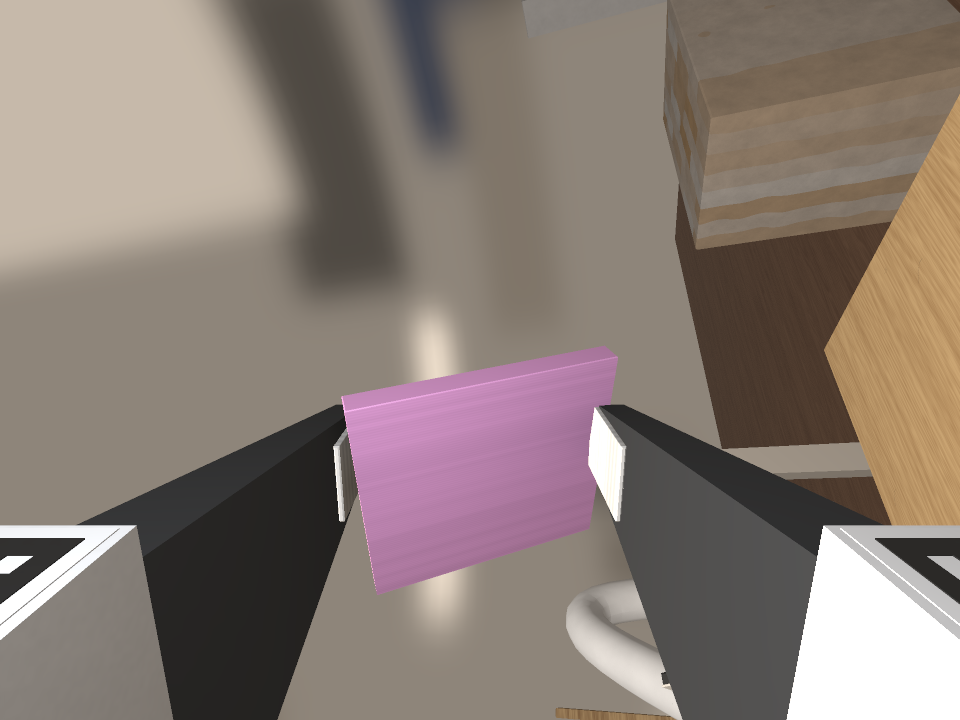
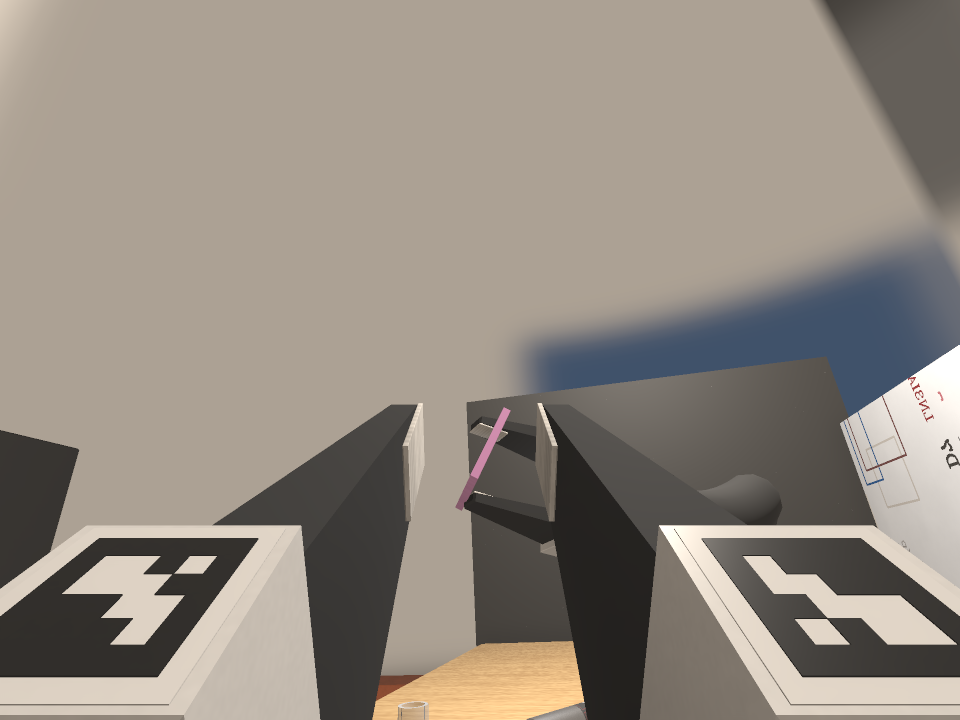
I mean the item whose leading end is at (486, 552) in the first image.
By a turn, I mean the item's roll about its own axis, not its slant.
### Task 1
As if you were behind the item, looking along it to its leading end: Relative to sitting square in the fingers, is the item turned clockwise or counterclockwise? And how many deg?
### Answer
20 deg counterclockwise

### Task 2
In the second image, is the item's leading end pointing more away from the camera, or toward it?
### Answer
toward

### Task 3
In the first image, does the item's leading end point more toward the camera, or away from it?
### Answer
away

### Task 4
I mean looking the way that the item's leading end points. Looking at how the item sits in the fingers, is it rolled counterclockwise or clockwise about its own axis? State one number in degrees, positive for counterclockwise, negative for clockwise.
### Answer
+20
